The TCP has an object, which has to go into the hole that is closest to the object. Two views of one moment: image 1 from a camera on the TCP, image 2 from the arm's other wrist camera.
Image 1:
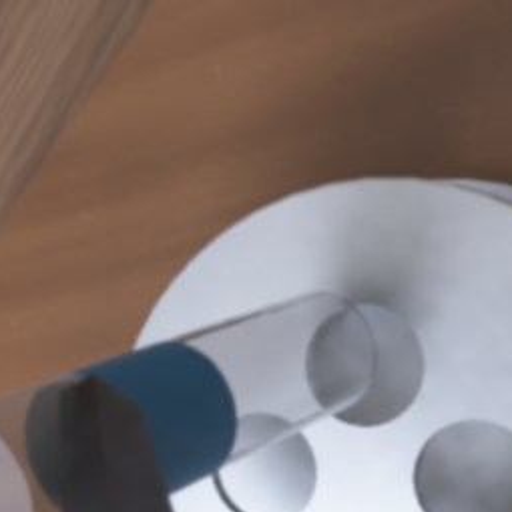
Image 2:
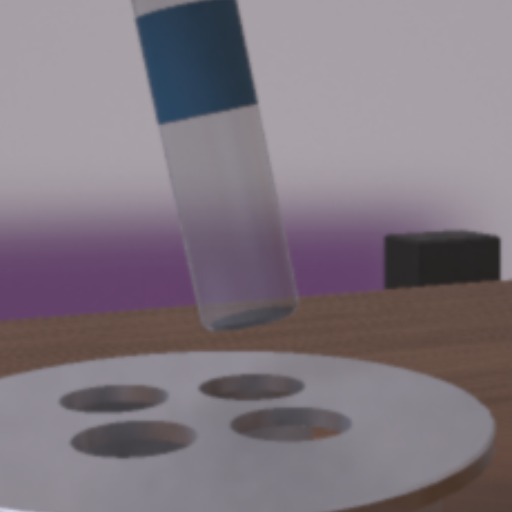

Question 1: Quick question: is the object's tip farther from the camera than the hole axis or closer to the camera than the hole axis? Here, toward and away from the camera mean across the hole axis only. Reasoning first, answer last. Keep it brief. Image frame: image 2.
Image 2: tip at (251, 318), hole at (251, 386)
Image 1: tip at (324, 350), hole at (363, 366)
Let g be the gap along the axis, d the offset away from image 2's camera, and s the offset to the right in image 2
s ≈ 0.2 mm
In image 2 it looks 10.2 mm out along the axis: 0.97 g + 0.24 d = 10.2
In image 1 it looks -3.4 mm across the axis (down is positive): -0.98 d - 0.2 s = -3.4
Solving: g = 9.7 mm, d = 3.4 mm
Final answer: Farther

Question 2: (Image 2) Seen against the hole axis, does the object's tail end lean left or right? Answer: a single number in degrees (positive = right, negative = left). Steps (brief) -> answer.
Tip at (251, 318)
30 mm back along its center line: (209, 122)
If it were straight, that would be at (247, 118)
The difference has a component of 37.1 px left
At about 6.76 px/mm, that's 37.1 / 6.76 = 5.5 mm
Its tail end leans asin(5.5 / 30) = 11° that way, so its tip points right
Final answer: -11

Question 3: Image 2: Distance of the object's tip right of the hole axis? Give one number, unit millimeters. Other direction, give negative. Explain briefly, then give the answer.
Tip at (251, 318), hole at (251, 386)
Gap along the axis ≈ 9.7 mm
Pushed straight in, it lands at (252, 380)
Its miss has a component of 1.1 px right
Scale that way ≈ 6.64 px/mm
Offset = 1.1 / 6.64 = 0.2 mm
Final answer: 0.2

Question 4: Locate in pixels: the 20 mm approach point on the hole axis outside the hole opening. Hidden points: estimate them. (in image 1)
(305, 386)

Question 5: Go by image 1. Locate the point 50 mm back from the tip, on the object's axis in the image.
(61, 460)

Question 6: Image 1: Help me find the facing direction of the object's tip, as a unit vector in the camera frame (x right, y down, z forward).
[0.64, -0.28, 0.71]

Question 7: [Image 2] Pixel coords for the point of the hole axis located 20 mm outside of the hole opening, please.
(248, 253)

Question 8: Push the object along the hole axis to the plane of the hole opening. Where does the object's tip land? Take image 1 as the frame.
(351, 342)
